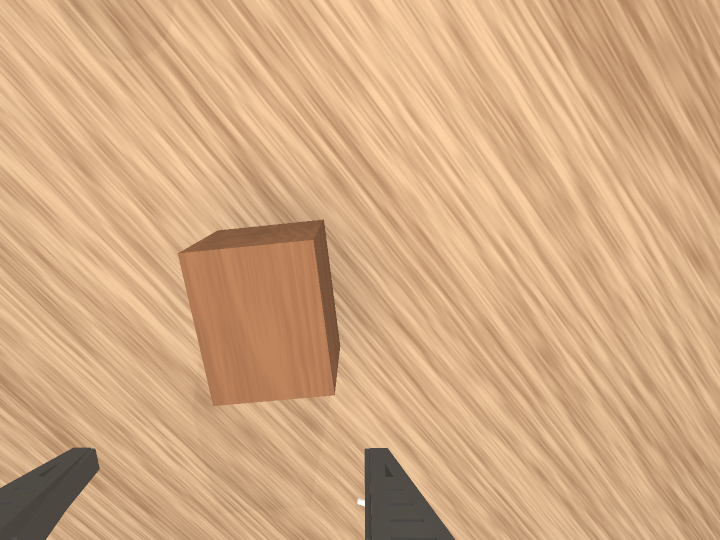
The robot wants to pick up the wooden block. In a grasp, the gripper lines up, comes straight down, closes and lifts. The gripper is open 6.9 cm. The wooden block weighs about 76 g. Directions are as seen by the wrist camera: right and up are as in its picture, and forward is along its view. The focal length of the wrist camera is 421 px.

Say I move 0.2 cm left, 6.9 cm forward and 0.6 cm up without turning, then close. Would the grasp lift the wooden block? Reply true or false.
true

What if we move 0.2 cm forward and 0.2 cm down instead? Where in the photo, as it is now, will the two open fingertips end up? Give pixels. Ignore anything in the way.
[102, 462] and [364, 462]

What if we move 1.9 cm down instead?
[98, 531] and [364, 532]

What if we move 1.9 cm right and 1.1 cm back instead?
[152, 478] and [448, 479]

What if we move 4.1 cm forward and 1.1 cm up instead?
[169, 376] and [363, 376]
